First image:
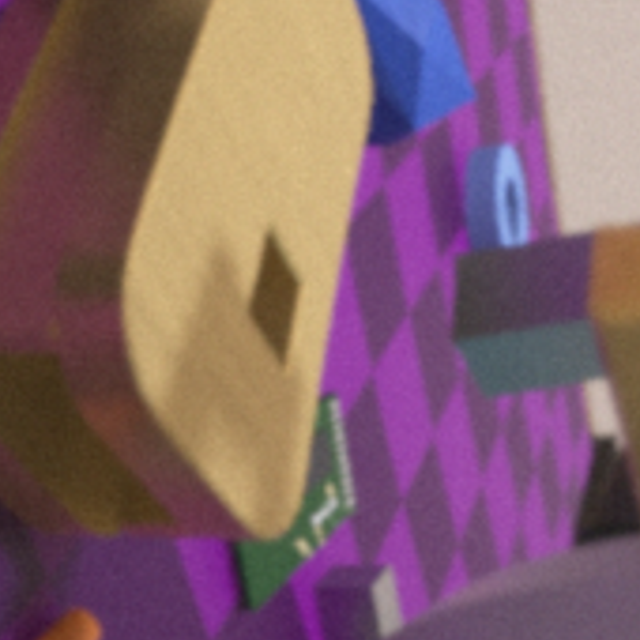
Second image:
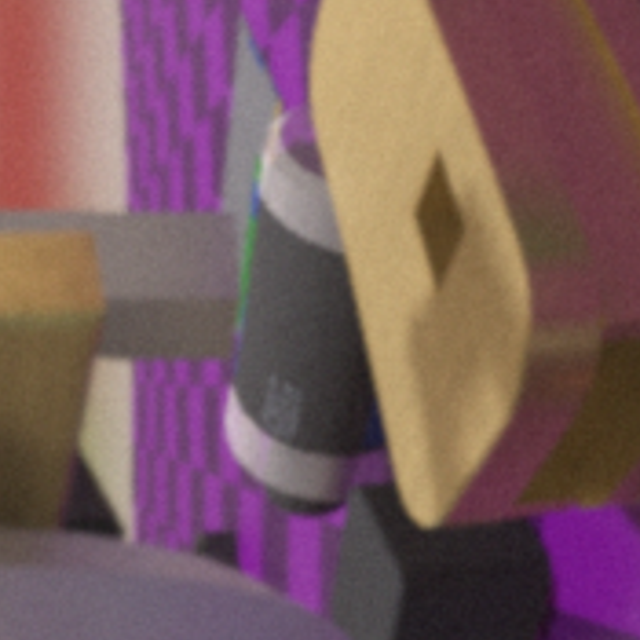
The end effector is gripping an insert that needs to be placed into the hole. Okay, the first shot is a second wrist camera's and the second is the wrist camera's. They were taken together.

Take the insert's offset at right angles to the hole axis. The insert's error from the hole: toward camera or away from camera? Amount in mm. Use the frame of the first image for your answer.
Toward camera, 5.1 mm.

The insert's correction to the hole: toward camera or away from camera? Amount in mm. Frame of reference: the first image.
Away from camera, 5.1 mm.

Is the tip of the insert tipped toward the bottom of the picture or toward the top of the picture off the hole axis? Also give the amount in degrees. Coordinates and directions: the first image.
Down, 6°

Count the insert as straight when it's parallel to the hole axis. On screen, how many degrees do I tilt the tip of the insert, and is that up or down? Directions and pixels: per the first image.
6°, up

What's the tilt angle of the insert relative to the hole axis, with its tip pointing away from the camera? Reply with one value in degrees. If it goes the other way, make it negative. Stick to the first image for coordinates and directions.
0
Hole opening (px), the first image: [279, 298]
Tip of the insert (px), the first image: [469, 327]
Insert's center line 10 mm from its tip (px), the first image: [561, 311]
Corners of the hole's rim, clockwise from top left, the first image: [270, 223], [305, 286], [289, 372], [250, 311]
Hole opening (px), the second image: [434, 220]
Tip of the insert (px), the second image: [233, 286]
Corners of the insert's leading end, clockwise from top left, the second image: [235, 211], [241, 298], [230, 360], [226, 275]
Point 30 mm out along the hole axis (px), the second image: [165, 229]
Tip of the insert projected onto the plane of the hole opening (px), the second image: [444, 277]
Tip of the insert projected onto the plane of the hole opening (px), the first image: [263, 337]

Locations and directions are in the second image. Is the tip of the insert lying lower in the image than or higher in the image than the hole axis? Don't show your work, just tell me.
Lower

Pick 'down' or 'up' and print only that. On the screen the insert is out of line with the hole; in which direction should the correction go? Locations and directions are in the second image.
up
